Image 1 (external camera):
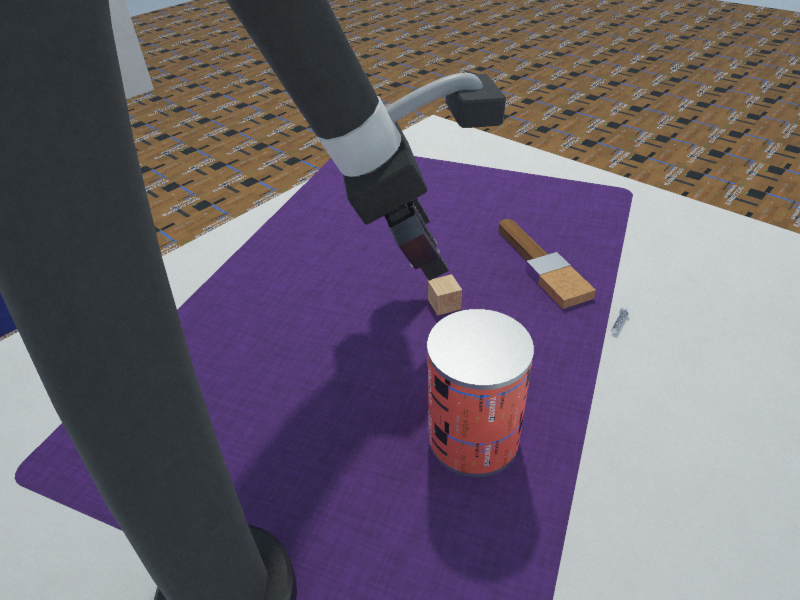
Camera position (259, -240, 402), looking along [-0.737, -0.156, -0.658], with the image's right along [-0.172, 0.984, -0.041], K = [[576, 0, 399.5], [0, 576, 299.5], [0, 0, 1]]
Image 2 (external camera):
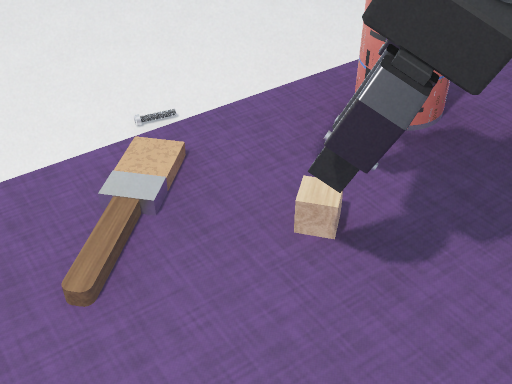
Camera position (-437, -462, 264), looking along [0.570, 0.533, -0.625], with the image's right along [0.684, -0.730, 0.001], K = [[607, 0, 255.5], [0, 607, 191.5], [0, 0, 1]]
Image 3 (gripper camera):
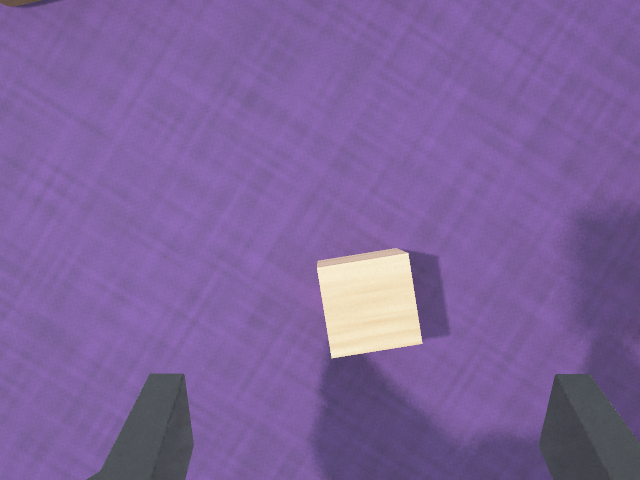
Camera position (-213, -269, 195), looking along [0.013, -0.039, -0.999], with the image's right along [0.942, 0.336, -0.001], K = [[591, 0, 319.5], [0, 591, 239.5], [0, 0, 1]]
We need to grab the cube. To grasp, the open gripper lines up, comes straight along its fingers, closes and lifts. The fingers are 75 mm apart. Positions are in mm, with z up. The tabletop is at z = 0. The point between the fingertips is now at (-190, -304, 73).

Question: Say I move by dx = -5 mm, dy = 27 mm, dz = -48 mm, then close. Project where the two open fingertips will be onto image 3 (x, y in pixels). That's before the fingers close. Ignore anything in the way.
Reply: (239, 264) and (498, 264)

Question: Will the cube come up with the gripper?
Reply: Yes

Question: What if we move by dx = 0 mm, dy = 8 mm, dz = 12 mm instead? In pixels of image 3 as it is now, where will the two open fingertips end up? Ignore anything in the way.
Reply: (190, 390) and (585, 390)

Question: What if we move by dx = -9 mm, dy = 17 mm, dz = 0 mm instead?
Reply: (177, 319) and (536, 320)
